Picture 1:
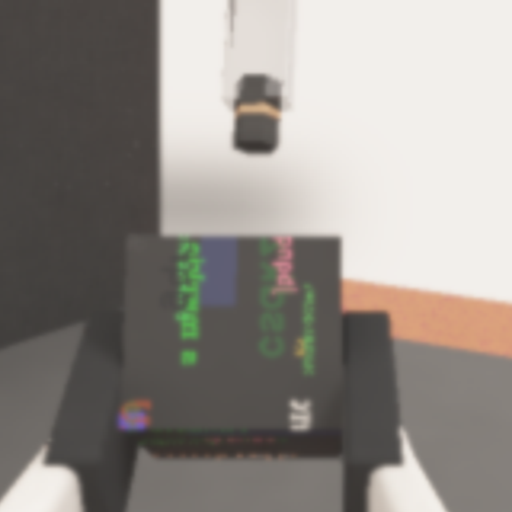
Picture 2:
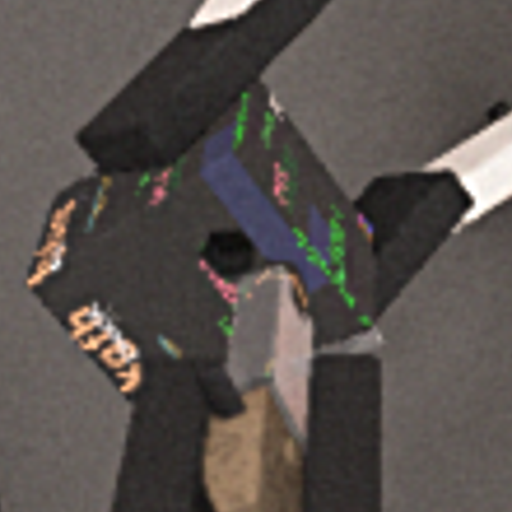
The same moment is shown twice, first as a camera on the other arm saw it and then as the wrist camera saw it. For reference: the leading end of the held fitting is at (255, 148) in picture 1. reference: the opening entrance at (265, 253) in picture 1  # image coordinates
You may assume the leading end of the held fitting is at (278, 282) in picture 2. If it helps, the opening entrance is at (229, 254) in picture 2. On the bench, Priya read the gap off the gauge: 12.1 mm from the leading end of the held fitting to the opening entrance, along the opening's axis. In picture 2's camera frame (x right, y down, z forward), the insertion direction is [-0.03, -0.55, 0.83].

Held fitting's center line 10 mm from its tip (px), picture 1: (259, 75)
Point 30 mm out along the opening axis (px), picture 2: (211, 390)
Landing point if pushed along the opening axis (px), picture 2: (282, 232)

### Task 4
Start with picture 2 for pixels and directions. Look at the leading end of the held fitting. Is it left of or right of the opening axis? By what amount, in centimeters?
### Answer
0.57 cm right

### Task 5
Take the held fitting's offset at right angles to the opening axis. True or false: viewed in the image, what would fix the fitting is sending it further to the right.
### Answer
False
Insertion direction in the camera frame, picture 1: [0.00, 0.98, -0.21]

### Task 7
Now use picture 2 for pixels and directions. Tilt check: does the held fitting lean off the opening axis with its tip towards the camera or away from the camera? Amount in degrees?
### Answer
2° away

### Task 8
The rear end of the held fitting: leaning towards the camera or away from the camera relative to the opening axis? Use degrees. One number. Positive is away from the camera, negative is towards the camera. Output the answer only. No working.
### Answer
-2
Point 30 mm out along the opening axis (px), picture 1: (267, 42)

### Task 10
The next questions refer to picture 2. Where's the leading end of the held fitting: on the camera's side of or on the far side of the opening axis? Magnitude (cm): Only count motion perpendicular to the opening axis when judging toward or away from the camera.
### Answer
0.36 cm to the camera's side

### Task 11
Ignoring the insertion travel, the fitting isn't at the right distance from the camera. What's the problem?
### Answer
It's too close to the camera.
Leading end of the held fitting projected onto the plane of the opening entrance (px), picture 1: (254, 238)
